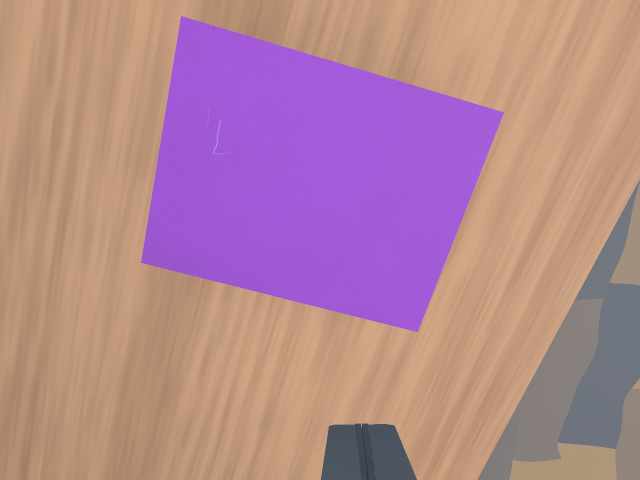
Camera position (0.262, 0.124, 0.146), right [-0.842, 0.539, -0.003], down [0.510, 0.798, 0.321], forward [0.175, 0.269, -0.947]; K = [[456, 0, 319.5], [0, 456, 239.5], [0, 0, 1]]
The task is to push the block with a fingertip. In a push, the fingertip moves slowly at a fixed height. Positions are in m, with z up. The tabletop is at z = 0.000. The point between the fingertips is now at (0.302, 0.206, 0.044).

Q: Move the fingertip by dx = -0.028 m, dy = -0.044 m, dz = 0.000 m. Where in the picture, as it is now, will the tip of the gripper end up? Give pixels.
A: (367, 253)

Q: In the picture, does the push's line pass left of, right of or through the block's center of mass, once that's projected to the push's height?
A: Right of it

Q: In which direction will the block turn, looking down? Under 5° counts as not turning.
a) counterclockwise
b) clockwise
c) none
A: a

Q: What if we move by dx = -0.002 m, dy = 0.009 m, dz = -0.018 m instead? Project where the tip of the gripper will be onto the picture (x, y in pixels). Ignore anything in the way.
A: (375, 407)

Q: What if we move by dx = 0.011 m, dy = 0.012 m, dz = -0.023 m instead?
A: (347, 421)

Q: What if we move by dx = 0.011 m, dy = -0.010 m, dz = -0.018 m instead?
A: (308, 385)

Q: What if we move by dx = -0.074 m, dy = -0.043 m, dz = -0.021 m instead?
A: (510, 142)
